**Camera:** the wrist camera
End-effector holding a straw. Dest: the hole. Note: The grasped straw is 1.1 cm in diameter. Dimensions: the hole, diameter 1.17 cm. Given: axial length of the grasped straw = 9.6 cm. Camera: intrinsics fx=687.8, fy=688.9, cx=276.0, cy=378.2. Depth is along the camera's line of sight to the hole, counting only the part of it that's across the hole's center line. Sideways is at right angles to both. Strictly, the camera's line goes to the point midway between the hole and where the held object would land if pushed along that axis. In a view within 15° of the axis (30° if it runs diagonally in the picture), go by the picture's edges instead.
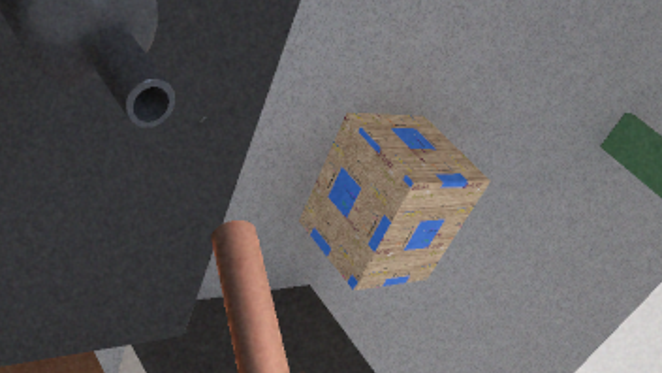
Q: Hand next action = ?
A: Tilt the straw's back end 18.6° right, pivoting on its tip. Shift the straw 2.2 mm right and 12.7 mm away from the camera. Then push it straight in.
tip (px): (233, 234)
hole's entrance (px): (151, 104)
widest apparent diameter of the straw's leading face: 45 px
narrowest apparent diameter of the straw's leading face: 28 px
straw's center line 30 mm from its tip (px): (257, 342)
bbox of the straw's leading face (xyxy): [211, 220, 256, 248]
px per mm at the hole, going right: 3.3
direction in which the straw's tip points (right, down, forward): [-0.20, -0.89, 0.42]
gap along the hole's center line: 69.1 mm
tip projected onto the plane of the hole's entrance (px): (123, 79)
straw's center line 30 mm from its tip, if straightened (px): (296, 322)
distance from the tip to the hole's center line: 12.9 mm
